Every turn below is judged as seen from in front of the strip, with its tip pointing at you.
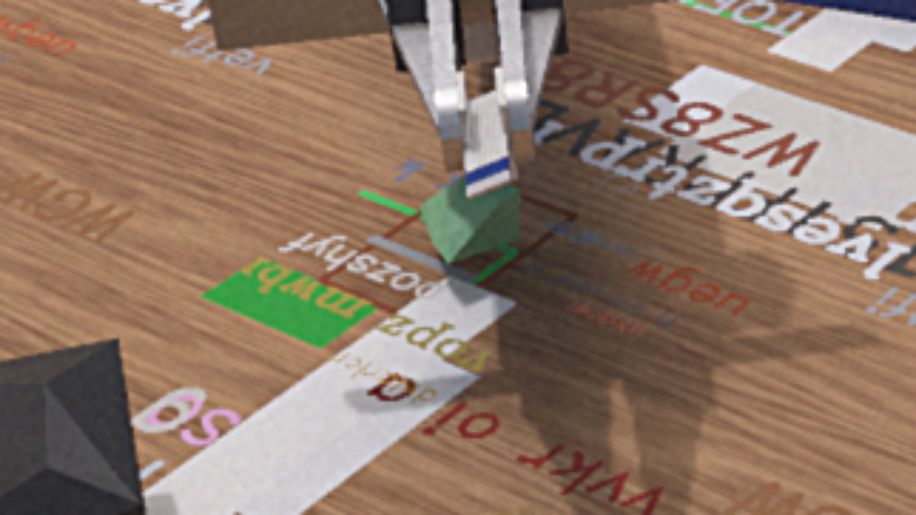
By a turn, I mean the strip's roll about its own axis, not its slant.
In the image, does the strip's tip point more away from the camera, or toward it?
toward
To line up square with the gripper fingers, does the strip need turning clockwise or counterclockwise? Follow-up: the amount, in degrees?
18° clockwise
